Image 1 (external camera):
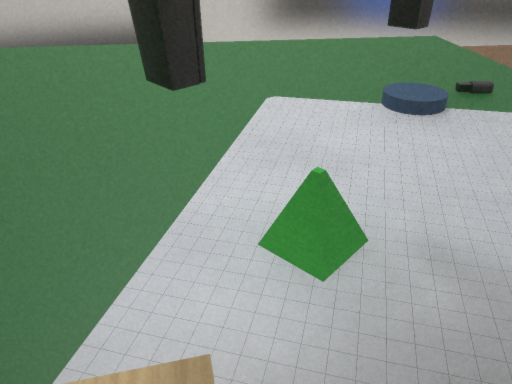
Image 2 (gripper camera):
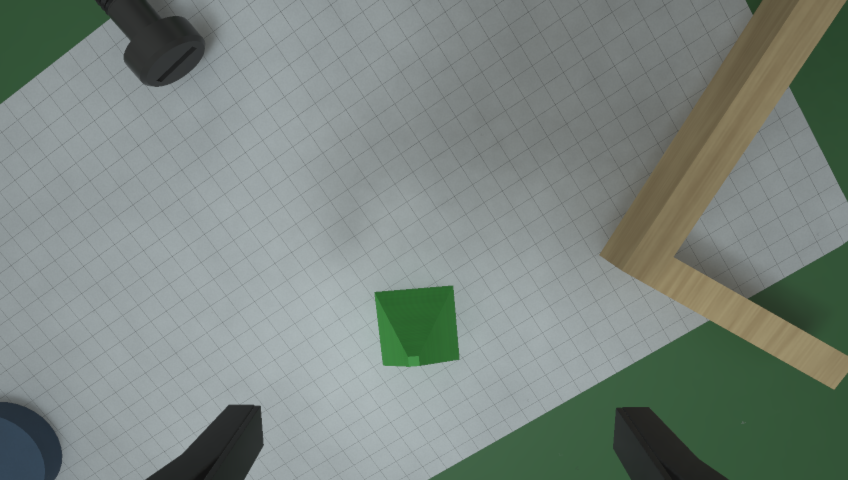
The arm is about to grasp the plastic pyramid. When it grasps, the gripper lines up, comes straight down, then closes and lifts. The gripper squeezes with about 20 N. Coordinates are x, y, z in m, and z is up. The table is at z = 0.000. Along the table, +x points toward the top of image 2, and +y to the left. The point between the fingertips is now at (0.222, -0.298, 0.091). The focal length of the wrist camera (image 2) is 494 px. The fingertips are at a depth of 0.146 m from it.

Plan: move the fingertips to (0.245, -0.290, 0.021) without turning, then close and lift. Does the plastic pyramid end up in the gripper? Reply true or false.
false

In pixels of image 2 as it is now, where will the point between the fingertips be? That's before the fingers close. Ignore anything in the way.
(418, 284)

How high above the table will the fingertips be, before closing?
0.021 m

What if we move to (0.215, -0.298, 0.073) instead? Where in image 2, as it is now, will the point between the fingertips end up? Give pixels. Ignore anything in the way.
(436, 412)

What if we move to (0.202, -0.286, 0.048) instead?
(405, 410)

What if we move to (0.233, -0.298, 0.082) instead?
(436, 376)

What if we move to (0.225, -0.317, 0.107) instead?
(509, 451)

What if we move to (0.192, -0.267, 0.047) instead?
(358, 430)

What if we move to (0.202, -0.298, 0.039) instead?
(436, 399)
